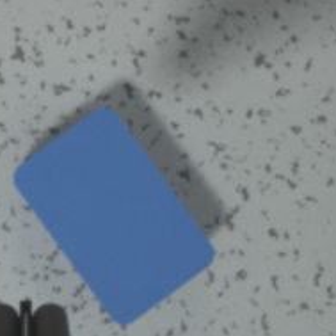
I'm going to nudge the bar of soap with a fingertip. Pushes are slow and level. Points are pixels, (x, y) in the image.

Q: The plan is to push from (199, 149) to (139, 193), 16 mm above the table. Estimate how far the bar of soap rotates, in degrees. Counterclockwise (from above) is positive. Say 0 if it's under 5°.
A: 0
